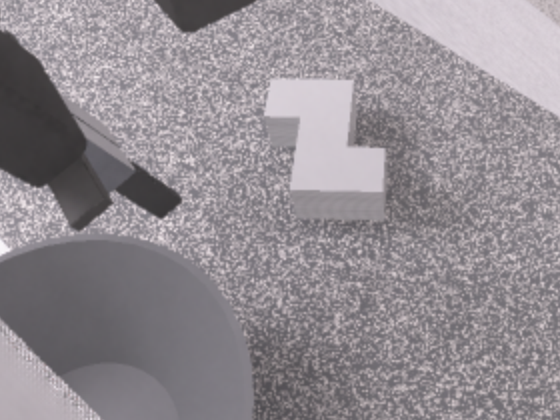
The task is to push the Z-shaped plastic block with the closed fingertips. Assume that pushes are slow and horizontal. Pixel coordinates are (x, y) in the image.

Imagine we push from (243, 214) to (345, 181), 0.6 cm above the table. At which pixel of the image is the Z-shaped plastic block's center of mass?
(325, 147)

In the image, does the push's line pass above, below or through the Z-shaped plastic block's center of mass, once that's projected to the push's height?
Below it

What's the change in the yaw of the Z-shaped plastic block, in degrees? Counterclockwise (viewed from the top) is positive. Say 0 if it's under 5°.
36
